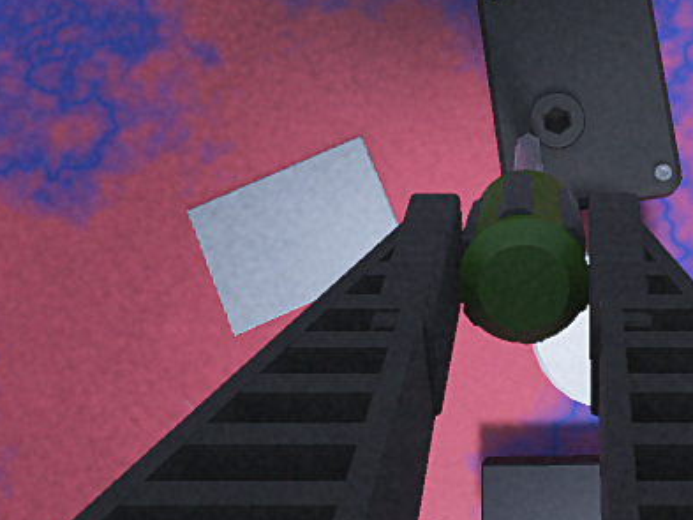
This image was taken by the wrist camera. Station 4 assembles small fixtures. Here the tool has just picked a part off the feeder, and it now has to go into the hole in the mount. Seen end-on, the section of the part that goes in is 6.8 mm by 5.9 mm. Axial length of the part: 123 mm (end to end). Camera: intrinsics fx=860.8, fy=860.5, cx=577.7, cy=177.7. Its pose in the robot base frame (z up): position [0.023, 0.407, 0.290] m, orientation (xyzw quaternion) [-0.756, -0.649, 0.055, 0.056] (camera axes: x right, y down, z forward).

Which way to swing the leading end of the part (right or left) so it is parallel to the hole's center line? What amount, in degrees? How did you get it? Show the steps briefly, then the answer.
Leading end at (528, 144)
50 mm back along its center line: (527, 181)
If it were straight, that would be at (513, 100)
The difference has a component of 13.6 px right
At about 4.51 px/mm, that's 13.6 / 4.51 = 3.0 mm
Its rear end leans asin(3.0 / 50) = 3° that way, so its leading end points left
Answer: Right, 3 deg
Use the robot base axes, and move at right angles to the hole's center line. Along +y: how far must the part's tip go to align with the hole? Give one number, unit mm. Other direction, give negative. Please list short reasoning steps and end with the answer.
Move right ≈ 7.8 mm, along [0.15, 0.99, 0.00]
Move down in the image ≈ -7.8 mm, along [0.99, -0.15, 0.00]
y: 7.8 × 0.99 + -7.8 × -0.15 = 8.9 mm
Answer: +8.9
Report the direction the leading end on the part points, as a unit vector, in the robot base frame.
[-0.36, -0.01, -0.93]
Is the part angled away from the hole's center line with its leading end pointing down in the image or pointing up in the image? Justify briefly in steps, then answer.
Leading end at (528, 144)
50 mm back along its center line: (527, 181)
If it were straight, that would be at (513, 100)
The difference has a component of 77.5 px down in the image
At about 4.43 px/mm, that's 77.5 / 4.43 = 17.5 mm
Its rear end leans asin(17.5 / 50) = 20° that way, so its leading end points up in the image
Answer: Up
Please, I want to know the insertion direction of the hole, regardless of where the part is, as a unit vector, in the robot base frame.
[0.00, 0.00, -1.00]
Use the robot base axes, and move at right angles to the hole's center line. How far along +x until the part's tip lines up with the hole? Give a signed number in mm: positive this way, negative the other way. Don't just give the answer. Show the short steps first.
Move right ≈ 7.8 mm, along [0.15, 0.99, 0.00]
Move down in the image ≈ -7.8 mm, along [0.99, -0.15, 0.00]
x: 7.8 × 0.15 + -7.8 × 0.99 = -6.6 mm
Answer: -6.6
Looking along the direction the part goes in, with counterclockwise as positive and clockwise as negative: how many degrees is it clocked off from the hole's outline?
-9°
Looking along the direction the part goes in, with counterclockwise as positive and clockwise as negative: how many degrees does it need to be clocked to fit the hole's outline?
9°
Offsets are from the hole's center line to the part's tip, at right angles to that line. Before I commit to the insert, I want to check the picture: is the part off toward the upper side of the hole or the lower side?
It's off toward the lower side in the picture.
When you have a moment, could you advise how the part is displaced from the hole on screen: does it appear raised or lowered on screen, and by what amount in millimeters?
Lowered, 7.8 mm
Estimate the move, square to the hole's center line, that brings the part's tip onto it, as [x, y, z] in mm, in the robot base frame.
[-6.5, 8.9, 0.0]
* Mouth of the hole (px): (556, 119)
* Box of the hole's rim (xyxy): [544, 106, 569, 131]
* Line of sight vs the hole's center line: 13 deg
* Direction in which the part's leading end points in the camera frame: [-0.05, -0.20, 0.98]
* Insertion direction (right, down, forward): [0.01, 0.16, 0.99]
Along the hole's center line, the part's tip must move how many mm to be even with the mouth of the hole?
Can't tell exactly from nearly end-on: about 0 to 16 mm. A side view would help.
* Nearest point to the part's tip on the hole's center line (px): (556, 117)
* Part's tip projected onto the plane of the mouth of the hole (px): (529, 146)
